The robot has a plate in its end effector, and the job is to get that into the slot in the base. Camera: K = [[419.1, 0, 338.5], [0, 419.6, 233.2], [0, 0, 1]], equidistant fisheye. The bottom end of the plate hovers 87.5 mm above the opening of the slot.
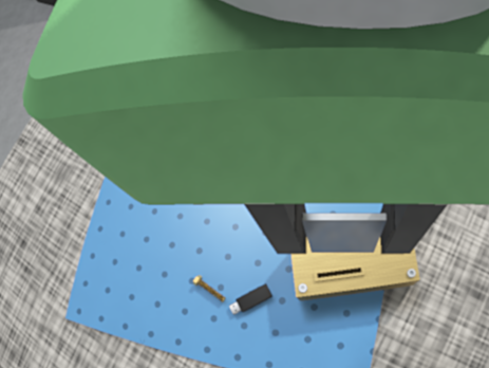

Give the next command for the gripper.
Turn the plate 8 deg anticlockwise, as seen from its upper end. Shift the plate 1.2 mm to the left and 3.4 mm toward the top of the picture. Then guide it straight in.
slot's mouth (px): (339, 272)
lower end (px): (342, 250)
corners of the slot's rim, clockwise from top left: (316, 273), (361, 267), (361, 272), (317, 278)
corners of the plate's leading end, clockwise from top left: (311, 247), (373, 247), (373, 252), (311, 252)
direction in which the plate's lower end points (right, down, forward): [0.00, 0.26, 0.97]
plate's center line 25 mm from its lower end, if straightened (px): (343, 237)
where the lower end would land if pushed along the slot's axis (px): (341, 277)
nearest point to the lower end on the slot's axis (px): (340, 243)
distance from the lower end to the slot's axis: 3.6 mm
